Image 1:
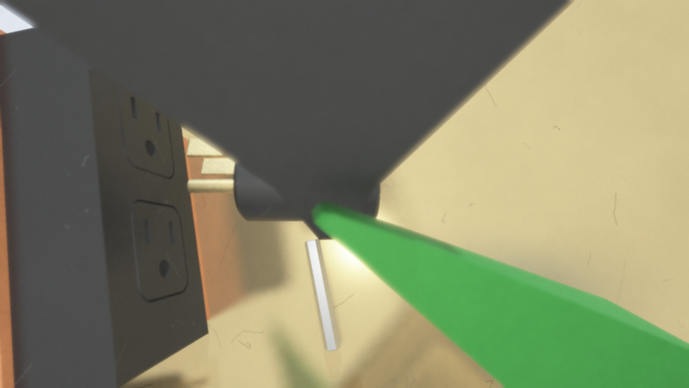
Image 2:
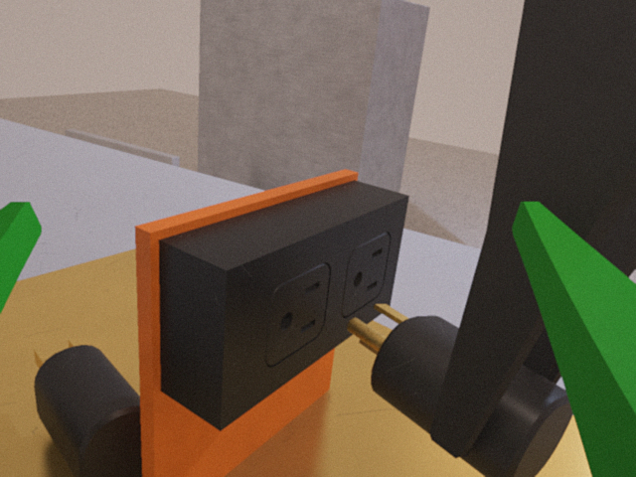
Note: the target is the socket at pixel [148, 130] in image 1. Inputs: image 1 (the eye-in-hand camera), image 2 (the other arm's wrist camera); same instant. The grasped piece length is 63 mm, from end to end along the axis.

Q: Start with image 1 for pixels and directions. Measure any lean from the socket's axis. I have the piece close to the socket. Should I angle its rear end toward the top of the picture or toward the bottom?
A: Top

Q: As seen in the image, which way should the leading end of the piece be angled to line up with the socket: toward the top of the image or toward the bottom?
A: bottom

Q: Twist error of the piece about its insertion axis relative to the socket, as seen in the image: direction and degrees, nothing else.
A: clockwise 17°

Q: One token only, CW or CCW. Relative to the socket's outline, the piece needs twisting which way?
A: CCW

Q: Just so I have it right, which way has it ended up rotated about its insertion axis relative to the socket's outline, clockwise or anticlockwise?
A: Clockwise

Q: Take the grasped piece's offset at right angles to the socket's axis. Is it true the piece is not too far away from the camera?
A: No

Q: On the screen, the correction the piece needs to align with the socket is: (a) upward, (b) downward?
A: (a) upward
